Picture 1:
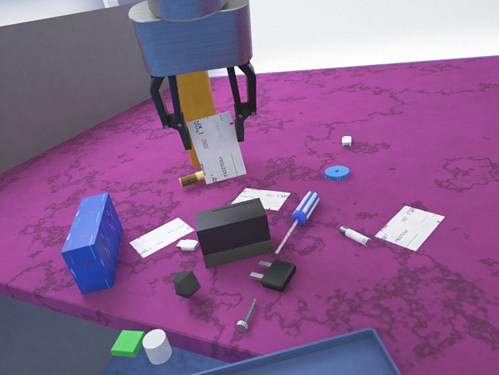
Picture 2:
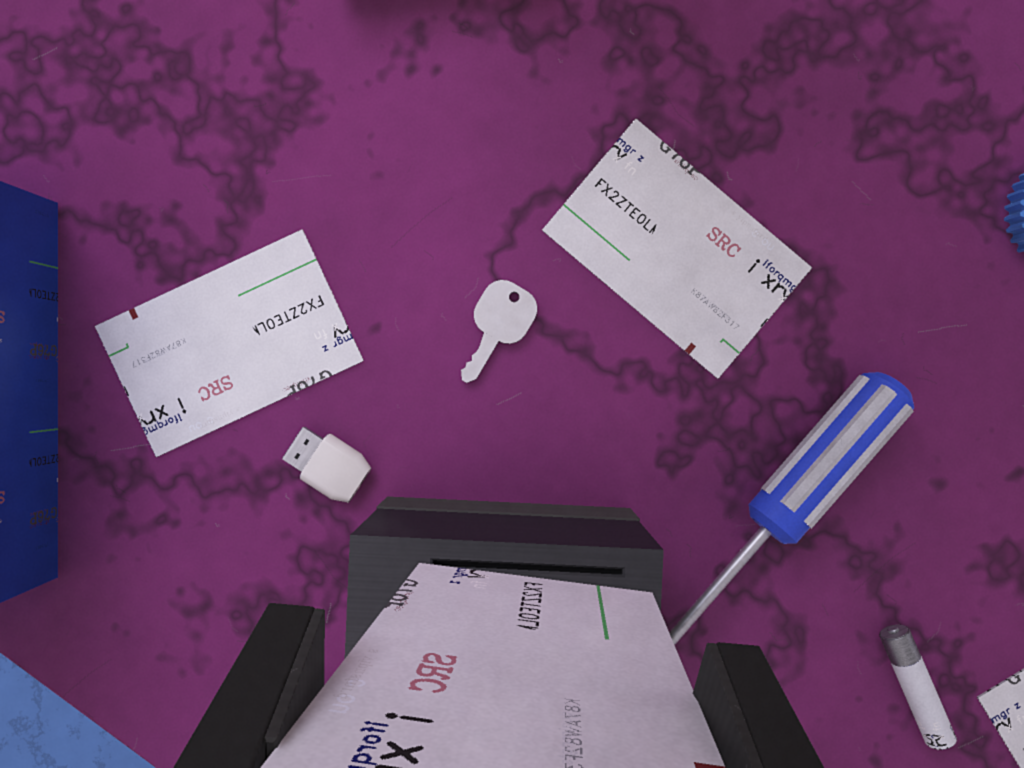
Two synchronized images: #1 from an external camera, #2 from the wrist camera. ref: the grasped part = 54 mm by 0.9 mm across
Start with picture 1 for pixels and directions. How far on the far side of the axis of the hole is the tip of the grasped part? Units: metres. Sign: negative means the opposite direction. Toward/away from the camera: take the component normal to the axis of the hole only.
0.0082
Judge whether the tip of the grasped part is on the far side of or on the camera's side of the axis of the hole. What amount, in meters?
Far side, 0.0082 m
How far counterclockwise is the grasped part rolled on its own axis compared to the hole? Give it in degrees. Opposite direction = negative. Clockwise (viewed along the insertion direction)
-3
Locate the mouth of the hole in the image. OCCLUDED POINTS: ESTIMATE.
(232, 206)
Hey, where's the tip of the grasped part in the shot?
(226, 178)
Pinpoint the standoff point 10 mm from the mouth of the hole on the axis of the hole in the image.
(231, 200)
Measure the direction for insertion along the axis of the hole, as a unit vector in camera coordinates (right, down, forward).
[0.16, 0.87, 0.47]
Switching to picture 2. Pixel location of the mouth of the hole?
(527, 568)
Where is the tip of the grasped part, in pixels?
(534, 579)
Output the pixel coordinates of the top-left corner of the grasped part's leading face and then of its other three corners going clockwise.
(425, 563), (646, 591), (645, 595), (424, 567)
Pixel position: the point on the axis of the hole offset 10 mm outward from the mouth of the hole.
(528, 578)
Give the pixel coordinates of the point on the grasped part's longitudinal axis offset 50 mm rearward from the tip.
(520, 673)
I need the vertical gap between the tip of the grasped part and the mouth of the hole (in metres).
0.0379 m
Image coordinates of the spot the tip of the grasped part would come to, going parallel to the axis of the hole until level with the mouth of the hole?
(530, 539)
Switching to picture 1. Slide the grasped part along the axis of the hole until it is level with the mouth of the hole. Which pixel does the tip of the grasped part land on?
(231, 203)
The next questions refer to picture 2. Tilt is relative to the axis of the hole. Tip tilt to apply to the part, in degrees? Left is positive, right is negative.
+4°
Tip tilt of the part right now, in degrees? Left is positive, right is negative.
-4°
